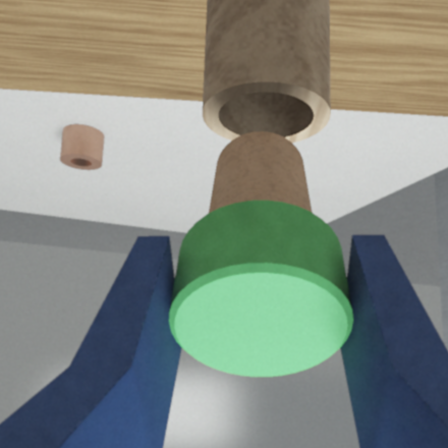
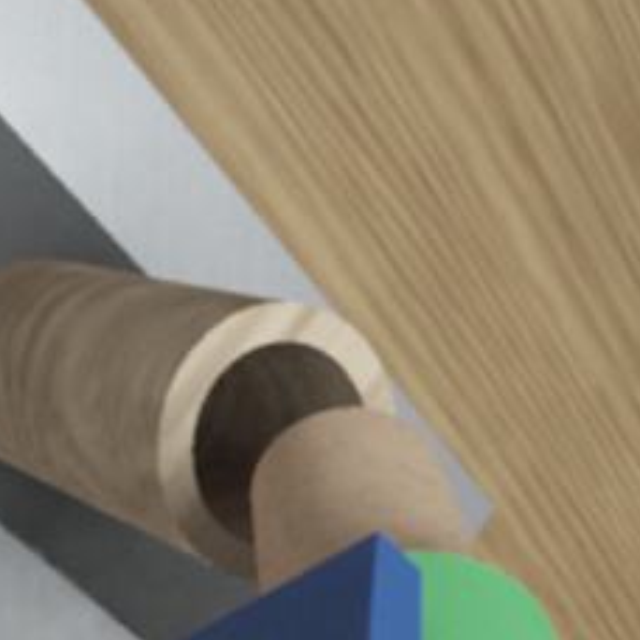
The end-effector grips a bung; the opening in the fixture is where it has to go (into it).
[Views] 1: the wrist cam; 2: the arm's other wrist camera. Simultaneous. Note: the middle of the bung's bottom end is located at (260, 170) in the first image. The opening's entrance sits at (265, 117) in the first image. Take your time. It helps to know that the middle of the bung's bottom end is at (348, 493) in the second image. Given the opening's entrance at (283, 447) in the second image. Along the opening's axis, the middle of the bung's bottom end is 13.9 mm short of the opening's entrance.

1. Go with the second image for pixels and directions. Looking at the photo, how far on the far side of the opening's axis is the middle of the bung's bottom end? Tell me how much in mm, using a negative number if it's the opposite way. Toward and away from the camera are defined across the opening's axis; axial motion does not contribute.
0
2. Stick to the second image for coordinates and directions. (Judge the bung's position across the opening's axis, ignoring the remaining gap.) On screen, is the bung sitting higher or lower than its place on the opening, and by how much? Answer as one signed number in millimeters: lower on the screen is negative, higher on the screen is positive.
-2 mm
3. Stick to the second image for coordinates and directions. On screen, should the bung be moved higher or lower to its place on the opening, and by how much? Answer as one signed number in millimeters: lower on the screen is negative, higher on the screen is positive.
+2 mm
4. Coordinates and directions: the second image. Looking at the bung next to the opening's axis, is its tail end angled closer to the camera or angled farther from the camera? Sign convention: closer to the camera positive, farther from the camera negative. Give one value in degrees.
14
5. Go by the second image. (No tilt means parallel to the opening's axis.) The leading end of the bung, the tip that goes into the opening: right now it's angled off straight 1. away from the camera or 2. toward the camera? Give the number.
1
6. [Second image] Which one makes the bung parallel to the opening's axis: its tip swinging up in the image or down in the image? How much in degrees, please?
down, 30 degrees
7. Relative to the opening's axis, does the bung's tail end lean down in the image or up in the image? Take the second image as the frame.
down
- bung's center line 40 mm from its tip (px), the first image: (260, 310)
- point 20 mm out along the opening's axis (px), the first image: (264, 199)
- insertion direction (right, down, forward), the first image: [0.02, -0.98, 0.19]
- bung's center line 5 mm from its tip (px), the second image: (355, 522)
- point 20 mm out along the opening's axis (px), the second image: (385, 482)
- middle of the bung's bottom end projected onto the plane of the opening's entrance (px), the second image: (280, 468)
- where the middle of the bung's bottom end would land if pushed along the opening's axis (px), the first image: (261, 113)
